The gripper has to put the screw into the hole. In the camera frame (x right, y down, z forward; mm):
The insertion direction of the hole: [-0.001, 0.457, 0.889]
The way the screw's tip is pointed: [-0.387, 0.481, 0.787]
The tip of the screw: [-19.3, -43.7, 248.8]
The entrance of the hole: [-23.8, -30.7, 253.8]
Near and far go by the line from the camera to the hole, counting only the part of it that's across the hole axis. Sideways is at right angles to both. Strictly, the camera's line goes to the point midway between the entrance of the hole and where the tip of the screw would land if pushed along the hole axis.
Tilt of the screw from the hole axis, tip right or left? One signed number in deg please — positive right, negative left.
-23
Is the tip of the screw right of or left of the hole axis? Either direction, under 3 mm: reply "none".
right
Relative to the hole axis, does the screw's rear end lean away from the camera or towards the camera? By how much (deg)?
1° away
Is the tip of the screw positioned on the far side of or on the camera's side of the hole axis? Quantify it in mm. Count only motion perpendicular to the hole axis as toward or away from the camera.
8.5 mm to the far side
